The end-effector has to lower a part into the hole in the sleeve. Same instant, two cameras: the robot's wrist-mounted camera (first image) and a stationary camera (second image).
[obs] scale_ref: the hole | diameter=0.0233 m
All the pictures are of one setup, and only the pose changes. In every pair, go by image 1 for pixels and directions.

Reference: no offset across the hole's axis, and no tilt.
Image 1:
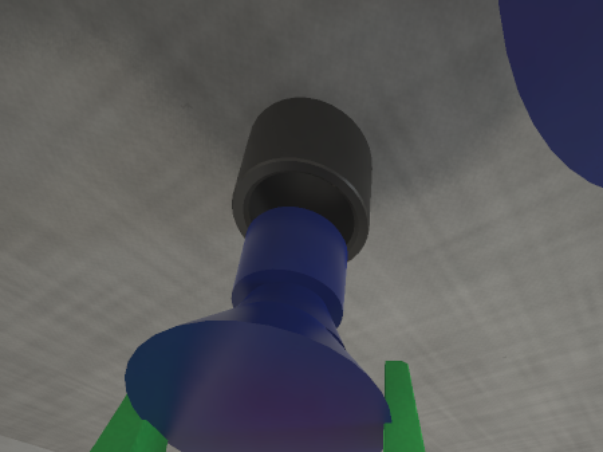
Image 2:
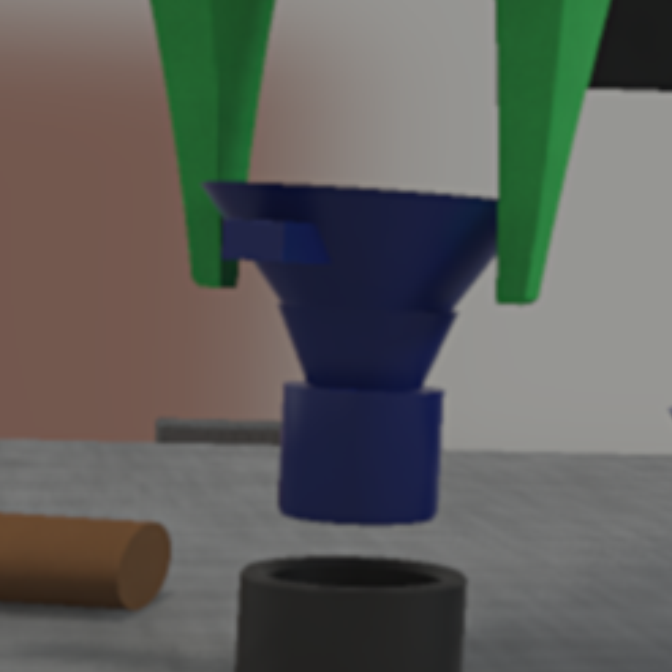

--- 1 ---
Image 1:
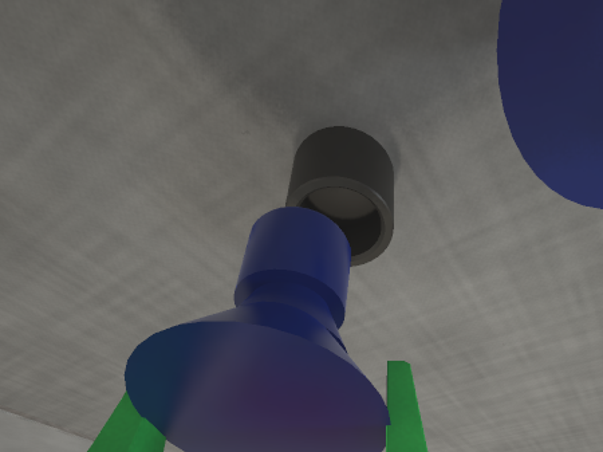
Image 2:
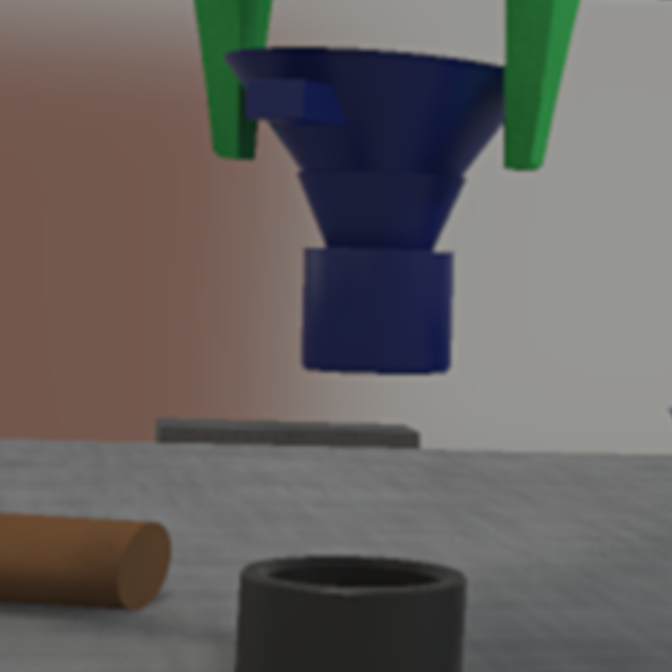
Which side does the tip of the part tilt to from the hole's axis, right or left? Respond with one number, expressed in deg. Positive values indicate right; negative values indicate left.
1
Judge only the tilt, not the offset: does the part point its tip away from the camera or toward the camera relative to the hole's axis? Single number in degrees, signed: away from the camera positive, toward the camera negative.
0
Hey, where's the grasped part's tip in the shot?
(301, 247)
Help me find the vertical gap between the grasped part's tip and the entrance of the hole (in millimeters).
26 mm

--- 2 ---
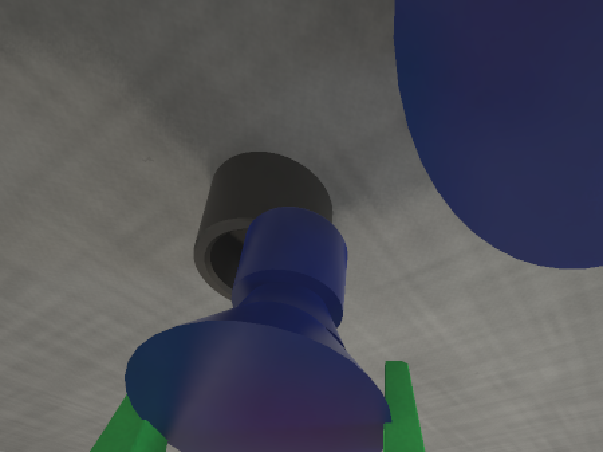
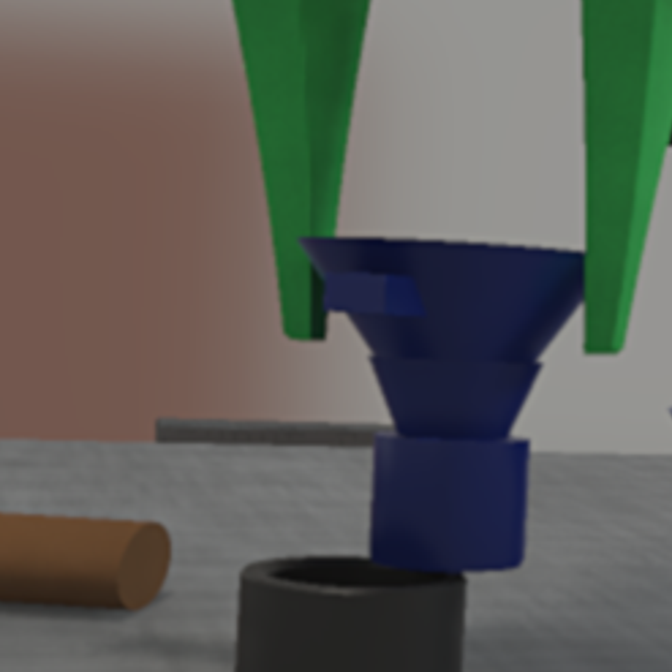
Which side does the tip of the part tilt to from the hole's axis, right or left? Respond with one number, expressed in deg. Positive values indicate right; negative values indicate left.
1
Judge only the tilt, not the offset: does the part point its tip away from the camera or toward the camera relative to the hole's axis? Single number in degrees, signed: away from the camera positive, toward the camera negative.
1
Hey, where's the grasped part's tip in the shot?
(298, 247)
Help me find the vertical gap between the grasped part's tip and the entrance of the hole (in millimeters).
1 mm
